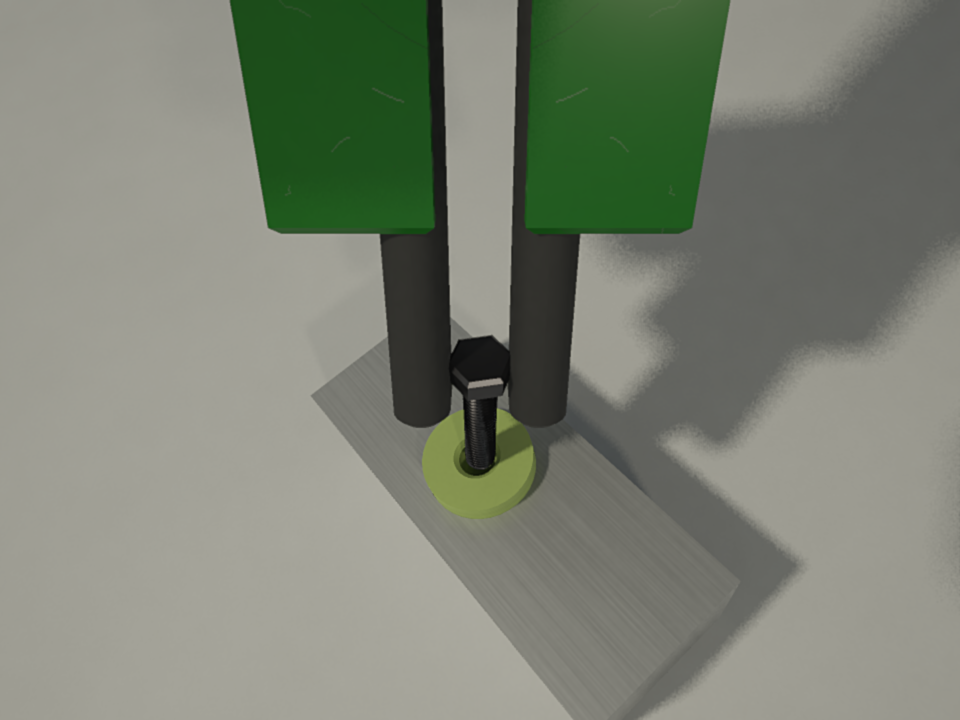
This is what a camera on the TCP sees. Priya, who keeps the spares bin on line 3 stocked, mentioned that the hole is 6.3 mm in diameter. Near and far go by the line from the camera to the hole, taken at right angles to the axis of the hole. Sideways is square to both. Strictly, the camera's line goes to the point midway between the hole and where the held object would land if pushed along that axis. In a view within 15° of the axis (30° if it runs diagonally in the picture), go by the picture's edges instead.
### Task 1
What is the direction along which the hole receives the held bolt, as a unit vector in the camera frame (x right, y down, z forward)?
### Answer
[0.18, 0.53, 0.83]
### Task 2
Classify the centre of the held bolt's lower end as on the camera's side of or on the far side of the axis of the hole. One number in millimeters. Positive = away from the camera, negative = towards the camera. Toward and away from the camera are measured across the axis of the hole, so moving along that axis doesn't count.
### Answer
-0.6
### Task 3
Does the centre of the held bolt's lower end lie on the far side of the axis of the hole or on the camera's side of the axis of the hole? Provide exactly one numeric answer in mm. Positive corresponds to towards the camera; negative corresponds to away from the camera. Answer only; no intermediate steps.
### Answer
0.6
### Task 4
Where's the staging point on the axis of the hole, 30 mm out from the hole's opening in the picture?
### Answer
(433, 358)
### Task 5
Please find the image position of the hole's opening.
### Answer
(476, 456)
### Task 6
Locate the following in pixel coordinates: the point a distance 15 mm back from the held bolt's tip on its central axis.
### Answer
(480, 408)
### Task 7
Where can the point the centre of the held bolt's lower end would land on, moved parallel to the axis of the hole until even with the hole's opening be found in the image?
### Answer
(480, 457)
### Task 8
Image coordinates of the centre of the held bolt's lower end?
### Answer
(480, 456)
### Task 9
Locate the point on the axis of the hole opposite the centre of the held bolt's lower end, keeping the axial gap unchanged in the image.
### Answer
(476, 454)
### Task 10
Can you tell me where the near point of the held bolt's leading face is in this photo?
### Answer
(485, 469)
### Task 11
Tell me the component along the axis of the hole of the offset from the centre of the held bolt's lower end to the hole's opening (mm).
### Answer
0.6
